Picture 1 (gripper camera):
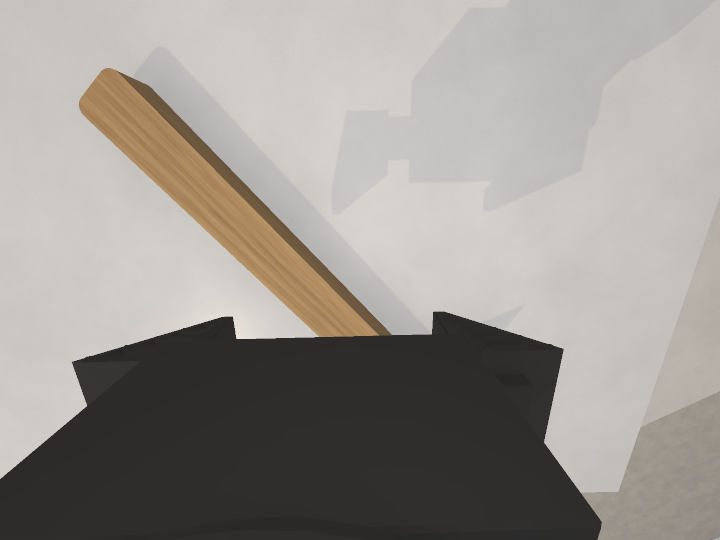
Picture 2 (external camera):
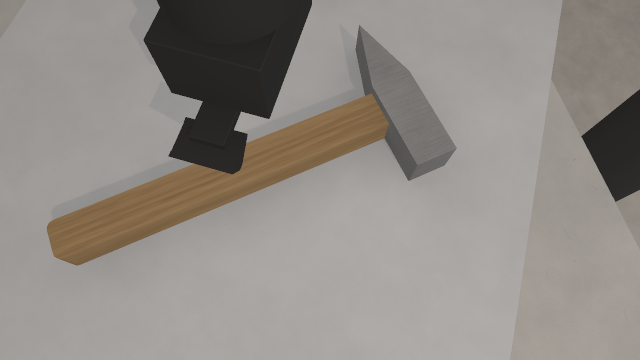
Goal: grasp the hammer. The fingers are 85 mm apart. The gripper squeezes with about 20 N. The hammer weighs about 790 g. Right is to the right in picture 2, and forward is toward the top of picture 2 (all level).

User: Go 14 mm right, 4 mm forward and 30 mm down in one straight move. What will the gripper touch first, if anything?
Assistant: Nothing
